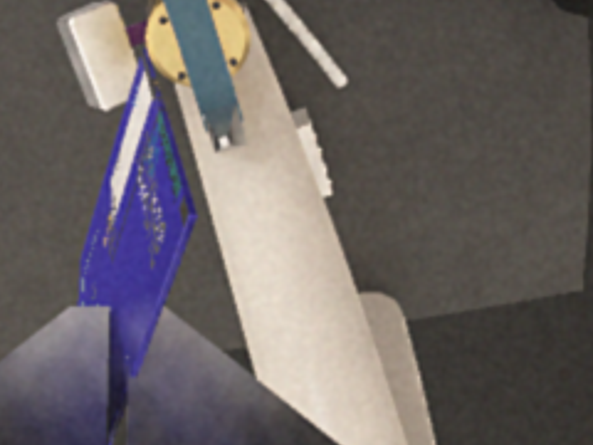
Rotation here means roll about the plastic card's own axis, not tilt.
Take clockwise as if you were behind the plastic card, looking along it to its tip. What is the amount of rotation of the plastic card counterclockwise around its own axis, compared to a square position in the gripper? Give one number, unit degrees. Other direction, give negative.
-16
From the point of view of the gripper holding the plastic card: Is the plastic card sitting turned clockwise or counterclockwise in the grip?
Clockwise
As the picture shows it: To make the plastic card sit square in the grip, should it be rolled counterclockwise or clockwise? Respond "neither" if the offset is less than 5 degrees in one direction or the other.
Counterclockwise
